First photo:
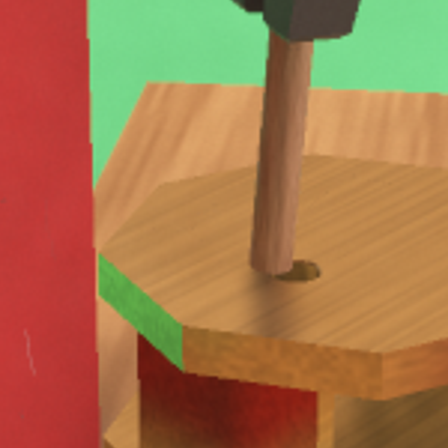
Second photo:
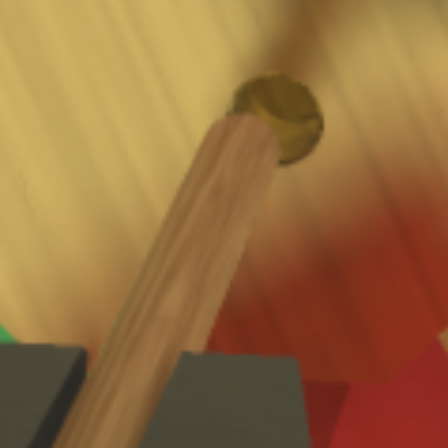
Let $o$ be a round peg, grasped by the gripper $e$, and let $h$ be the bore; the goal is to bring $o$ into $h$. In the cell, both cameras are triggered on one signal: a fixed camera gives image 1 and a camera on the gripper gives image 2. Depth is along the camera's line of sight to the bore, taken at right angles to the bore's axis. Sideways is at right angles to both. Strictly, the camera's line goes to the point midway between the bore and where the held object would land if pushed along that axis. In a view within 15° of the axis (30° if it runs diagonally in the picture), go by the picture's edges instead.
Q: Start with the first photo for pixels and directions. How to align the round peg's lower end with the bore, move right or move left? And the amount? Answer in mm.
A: 3.0 mm right
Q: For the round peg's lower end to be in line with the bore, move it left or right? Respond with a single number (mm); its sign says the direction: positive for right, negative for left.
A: 3.0
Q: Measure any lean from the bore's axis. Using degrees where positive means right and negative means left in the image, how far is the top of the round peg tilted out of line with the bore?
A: 4°
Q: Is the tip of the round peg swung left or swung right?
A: It's swung left.
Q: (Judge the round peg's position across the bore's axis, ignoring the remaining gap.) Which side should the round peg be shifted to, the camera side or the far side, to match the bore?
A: The camera side, 1.0 mm.
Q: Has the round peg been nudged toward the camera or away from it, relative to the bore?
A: Away from it
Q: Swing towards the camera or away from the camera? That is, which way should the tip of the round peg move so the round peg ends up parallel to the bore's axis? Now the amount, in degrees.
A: 1° towards
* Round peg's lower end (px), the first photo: (270, 264)
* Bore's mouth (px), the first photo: (295, 270)
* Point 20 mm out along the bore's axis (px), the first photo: (297, 114)
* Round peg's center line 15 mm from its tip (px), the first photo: (281, 149)
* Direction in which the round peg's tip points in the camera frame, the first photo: [-0.06, 0.90, 0.43]
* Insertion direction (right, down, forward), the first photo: [0.02, 0.91, 0.41]
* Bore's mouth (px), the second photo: (274, 119)
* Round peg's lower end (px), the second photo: (240, 151)
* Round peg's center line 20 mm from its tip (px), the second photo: (178, 290)
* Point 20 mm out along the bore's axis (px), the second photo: (200, 272)
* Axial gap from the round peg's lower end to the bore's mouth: 0.4 mm
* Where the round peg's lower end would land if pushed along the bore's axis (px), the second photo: (242, 148)
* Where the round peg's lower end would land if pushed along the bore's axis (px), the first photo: (270, 267)
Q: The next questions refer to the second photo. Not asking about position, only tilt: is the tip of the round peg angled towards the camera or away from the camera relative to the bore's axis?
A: Away
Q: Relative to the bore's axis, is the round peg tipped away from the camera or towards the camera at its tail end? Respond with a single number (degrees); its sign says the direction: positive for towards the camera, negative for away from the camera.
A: 4
